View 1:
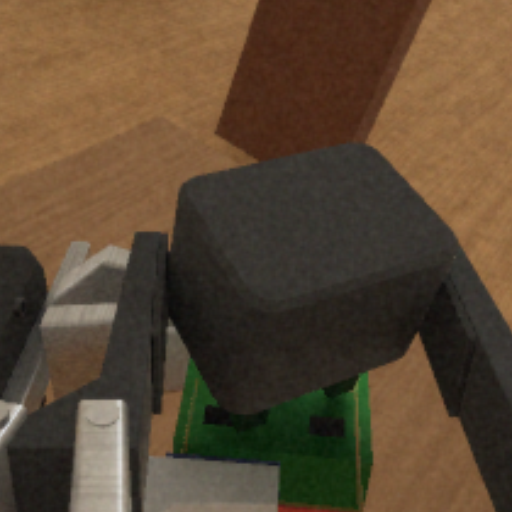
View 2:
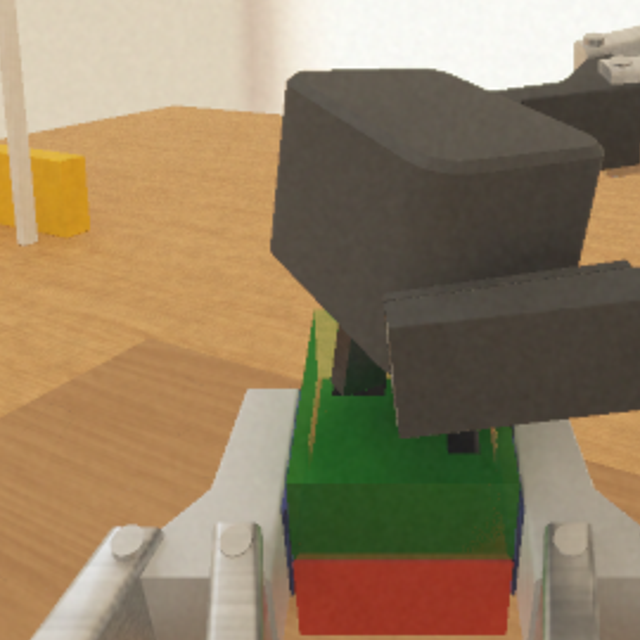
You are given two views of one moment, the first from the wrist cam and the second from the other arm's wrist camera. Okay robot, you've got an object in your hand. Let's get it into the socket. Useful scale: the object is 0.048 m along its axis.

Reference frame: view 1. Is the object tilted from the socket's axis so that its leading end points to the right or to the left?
Left
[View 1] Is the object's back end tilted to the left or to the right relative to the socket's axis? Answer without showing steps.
Right
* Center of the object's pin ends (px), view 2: [395, 373]
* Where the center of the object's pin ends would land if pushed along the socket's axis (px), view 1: [269, 382]
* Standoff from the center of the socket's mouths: 3.9 mm
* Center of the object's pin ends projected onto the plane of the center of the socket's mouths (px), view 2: [395, 391]
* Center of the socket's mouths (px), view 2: [402, 384]
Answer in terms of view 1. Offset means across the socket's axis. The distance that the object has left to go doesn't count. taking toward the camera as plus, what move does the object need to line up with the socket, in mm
+1.3 mm
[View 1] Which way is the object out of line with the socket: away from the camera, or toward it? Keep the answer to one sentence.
It is out of line away from the camera.
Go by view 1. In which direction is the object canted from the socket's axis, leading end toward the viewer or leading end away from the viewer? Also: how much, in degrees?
Away, 8°
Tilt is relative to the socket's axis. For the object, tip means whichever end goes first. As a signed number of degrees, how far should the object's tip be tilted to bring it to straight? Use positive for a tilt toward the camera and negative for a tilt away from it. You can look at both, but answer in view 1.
+8°
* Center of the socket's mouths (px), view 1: [276, 387]
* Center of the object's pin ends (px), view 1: [270, 369]
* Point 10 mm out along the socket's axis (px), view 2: [402, 339]
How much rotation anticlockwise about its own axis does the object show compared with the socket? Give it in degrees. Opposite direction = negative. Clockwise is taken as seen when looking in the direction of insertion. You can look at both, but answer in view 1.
34
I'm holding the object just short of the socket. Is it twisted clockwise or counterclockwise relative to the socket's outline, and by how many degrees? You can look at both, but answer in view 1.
Counterclockwise, 34 degrees.
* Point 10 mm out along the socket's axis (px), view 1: [279, 354]
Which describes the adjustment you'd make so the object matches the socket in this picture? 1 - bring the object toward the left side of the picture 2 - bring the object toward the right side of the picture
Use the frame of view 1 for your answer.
2
